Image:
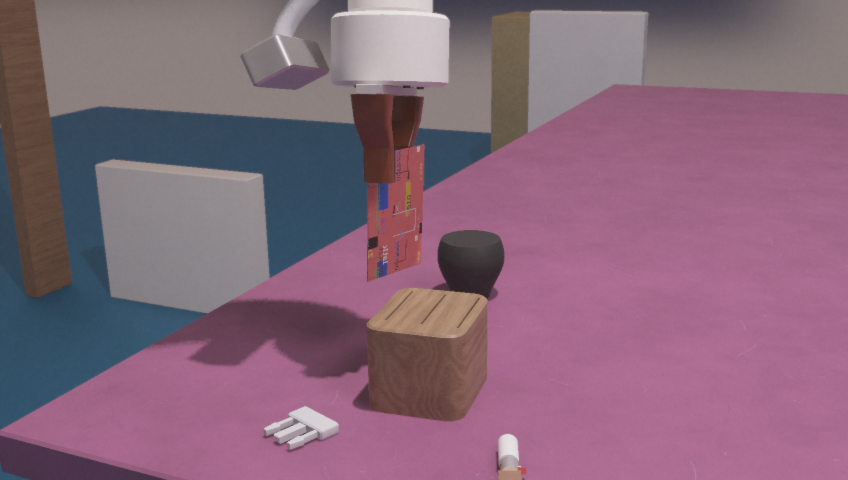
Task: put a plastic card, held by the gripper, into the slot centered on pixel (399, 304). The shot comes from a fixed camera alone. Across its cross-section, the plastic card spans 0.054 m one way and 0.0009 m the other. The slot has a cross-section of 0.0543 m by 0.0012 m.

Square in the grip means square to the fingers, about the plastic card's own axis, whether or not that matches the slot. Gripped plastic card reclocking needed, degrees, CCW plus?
+26°

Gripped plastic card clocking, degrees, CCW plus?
-26°

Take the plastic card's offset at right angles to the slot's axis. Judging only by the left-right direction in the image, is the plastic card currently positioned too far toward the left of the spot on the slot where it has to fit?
Yes

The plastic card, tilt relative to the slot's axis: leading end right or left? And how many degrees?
left, 2°

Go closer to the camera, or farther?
Closer.

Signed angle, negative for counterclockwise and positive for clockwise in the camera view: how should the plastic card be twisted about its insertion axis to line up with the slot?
-24°
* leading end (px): [394, 272]
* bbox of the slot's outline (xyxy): [384, 291, 412, 319]
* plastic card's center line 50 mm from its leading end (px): [396, 202]
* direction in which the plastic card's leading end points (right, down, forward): [-0.03, 0.95, 0.31]
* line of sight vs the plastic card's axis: 70°
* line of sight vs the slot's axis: 69°
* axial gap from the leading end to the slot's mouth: 8 mm
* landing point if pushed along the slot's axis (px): [395, 283]
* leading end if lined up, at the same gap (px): [399, 292]
